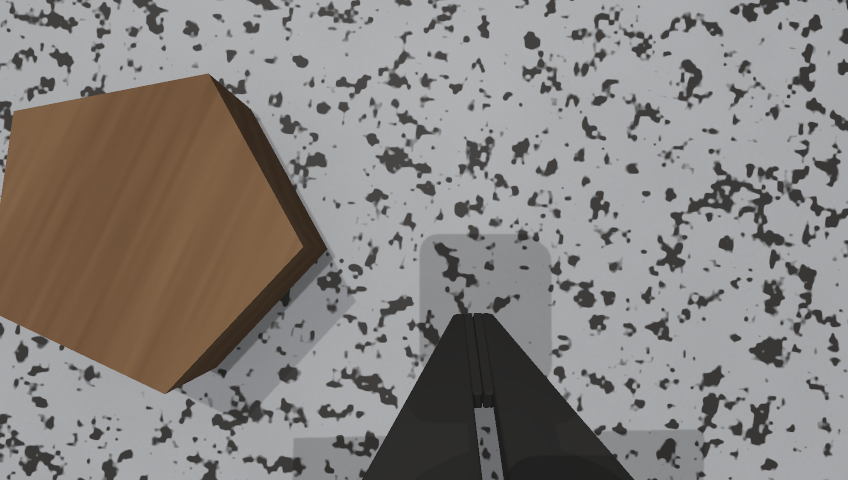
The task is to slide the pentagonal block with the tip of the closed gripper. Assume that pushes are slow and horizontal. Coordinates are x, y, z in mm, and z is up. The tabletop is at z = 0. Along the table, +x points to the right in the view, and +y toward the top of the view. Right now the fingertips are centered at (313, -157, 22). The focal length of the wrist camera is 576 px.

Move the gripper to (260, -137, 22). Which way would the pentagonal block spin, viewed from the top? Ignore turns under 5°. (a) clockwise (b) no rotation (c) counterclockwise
c
